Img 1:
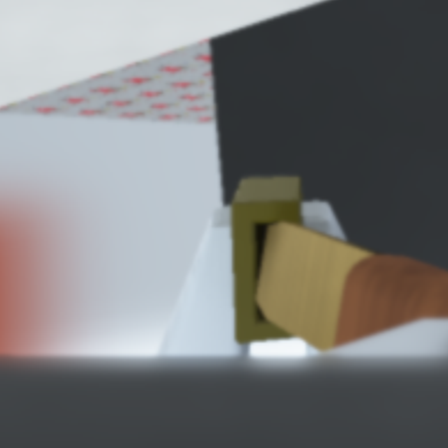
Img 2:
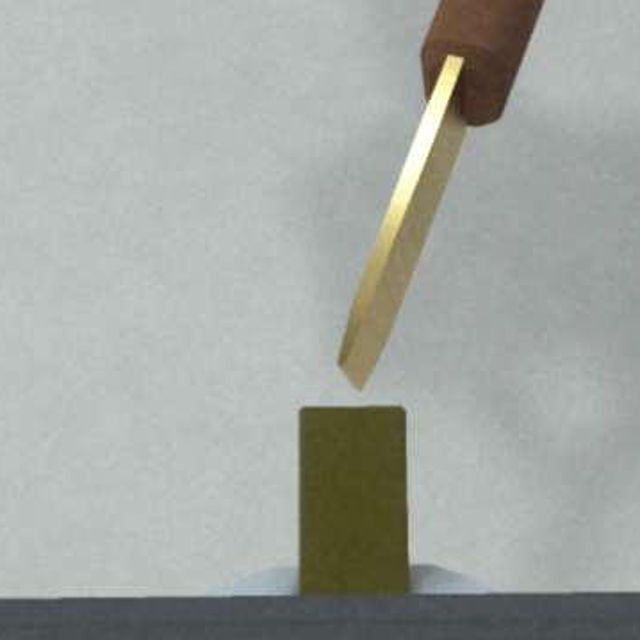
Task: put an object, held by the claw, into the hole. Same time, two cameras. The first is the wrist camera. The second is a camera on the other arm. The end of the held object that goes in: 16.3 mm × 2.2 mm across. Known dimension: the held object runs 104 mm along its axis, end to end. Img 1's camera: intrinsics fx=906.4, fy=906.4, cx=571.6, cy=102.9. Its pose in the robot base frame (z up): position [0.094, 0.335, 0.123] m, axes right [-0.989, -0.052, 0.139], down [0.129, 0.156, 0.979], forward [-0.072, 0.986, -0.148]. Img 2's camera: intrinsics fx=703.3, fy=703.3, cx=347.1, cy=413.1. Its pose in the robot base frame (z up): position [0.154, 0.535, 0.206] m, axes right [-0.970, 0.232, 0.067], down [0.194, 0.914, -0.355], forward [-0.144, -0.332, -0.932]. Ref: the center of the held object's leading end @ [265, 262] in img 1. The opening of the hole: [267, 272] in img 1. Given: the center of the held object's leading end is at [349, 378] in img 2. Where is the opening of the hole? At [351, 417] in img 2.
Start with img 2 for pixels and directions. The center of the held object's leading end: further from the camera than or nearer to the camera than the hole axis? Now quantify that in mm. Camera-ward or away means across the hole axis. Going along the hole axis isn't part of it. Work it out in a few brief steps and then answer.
Img 2: tip at [349, 378], hole at [351, 417]
Img 1: tip at [265, 262], hole at [267, 272]
Let g be the gap along the axis, d the offset away from img 2's camera, and s the offset to the right in img 2
s ≈ -0.2 mm
In img 2 it looks 5.2 mm out along the axis: 1.0 g - 0.1 d = 5.2
In img 1 it looks -1.5 mm out along the axis: 0.25 g - 0.95 d - 0.16 s = -1.5
Solving: g = 5.5 mm, d = 3.1 mm
Answer: further, 3.1 mm
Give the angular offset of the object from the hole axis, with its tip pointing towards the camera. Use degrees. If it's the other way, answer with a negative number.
+3
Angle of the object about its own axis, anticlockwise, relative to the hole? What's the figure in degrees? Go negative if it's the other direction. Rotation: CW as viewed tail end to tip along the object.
-12
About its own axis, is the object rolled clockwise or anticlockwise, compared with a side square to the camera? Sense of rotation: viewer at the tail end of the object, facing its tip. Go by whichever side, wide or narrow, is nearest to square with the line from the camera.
clockwise
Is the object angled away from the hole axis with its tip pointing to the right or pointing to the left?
left
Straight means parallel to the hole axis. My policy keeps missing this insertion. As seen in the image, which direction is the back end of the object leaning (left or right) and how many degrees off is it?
Right, 21 degrees
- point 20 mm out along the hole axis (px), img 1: [262, 303]
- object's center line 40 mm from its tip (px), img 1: [361, 309]
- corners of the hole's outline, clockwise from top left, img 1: [254, 223], [277, 222], [280, 319], [257, 321]
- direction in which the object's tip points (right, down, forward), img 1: [-0.61, -0.02, 0.79]
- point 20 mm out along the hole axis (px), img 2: [349, 267]
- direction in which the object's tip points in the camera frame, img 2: [-0.35, 0.93, -0.14]
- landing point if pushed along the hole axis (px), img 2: [350, 419]
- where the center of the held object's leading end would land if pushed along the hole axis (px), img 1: [266, 255]
